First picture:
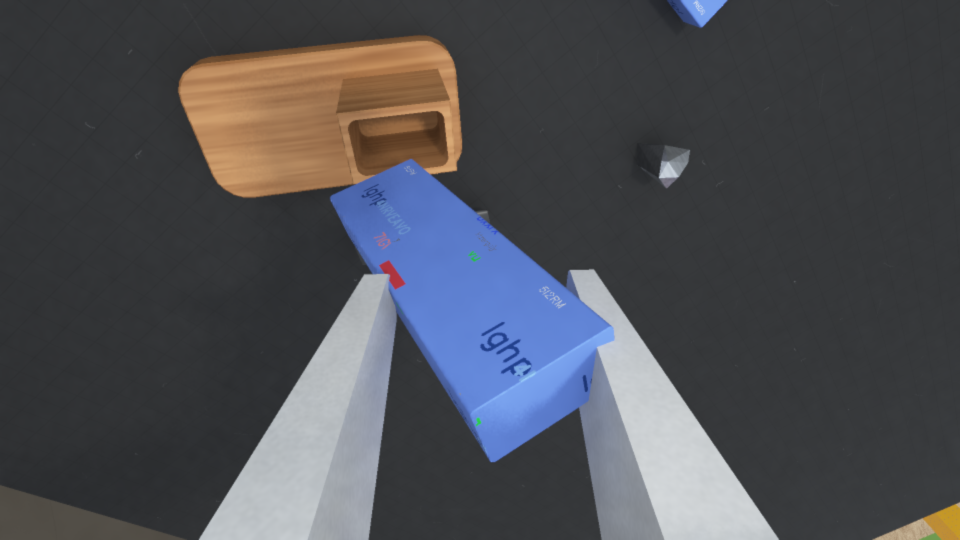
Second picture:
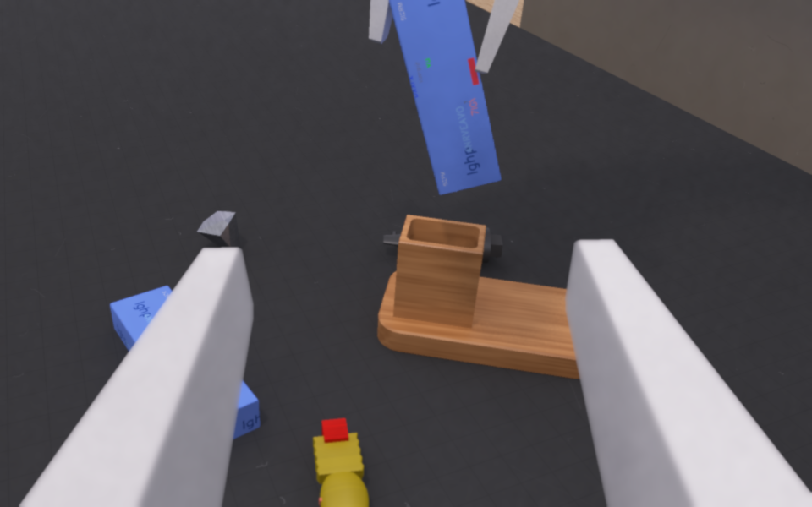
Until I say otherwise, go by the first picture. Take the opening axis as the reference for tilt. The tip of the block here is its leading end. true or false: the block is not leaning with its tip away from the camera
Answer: false

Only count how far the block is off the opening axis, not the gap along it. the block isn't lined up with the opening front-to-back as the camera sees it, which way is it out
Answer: back, away from the camera

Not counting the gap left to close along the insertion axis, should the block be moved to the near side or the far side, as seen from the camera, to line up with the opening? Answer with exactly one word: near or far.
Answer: near

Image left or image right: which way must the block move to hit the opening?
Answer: Image right

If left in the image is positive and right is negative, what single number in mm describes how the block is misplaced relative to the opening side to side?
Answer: +6 mm

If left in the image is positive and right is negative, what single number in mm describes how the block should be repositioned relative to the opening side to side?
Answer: -6 mm

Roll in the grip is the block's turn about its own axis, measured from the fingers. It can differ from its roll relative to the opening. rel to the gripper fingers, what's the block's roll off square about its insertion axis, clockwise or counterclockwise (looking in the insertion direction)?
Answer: counterclockwise

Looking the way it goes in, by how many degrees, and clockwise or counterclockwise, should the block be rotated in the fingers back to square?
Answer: It should be rotated 14° clockwise back to square.

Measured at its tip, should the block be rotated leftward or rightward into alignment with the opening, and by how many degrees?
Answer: Rightward, 18°

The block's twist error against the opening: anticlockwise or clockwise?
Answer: The twist error is anticlockwise.

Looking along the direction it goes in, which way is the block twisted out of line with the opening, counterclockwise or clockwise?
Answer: It's twisted 11° counterclockwise out of line.
